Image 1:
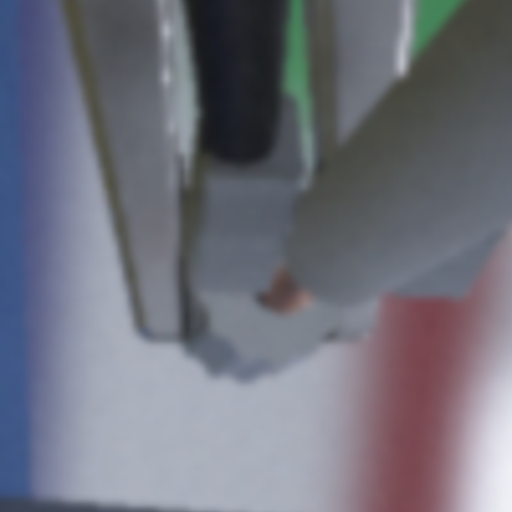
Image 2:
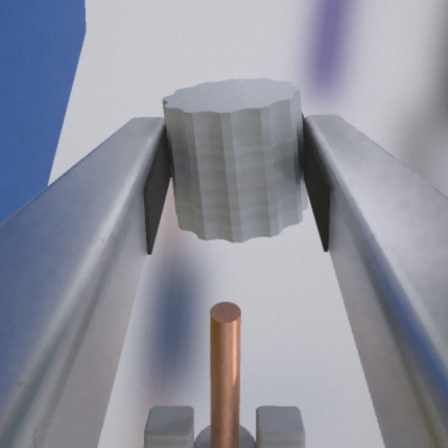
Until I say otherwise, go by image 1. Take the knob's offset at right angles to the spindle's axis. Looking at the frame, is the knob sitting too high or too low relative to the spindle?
Too high

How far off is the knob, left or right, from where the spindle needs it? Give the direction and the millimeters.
2.9 mm right

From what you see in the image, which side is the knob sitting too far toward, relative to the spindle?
The right

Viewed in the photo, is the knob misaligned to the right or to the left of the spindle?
Right

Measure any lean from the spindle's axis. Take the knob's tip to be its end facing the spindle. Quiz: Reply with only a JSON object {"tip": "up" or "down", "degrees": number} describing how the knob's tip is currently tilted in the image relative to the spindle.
{"tip": "up", "degrees": 3.7}

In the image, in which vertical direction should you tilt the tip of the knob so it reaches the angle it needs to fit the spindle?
Down

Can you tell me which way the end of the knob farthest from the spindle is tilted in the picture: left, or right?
Left

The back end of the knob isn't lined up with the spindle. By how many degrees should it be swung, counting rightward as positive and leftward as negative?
+5.6°
